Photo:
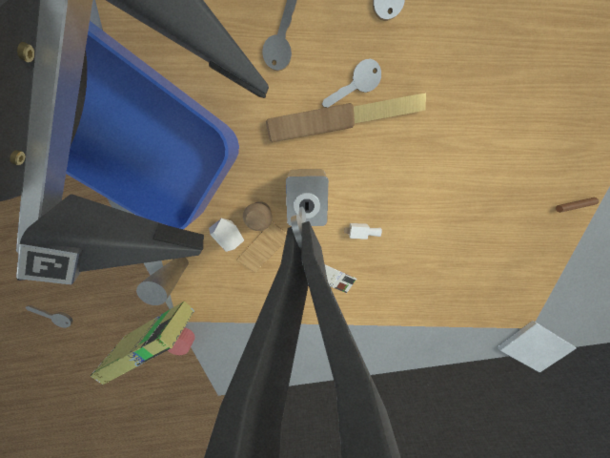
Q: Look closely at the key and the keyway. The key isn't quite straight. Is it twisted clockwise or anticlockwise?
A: anticlockwise
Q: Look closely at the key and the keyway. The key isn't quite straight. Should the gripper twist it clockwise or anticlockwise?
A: clockwise
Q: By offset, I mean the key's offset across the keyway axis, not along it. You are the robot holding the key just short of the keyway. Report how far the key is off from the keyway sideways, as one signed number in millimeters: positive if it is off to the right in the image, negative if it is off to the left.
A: -3.2 mm
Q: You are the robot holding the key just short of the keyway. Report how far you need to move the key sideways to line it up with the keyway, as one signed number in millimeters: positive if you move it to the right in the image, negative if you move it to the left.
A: +3.2 mm
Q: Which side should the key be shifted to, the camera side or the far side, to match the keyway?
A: The far side, 5.6 mm.
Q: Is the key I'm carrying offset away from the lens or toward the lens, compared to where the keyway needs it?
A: It's offset toward the lens.
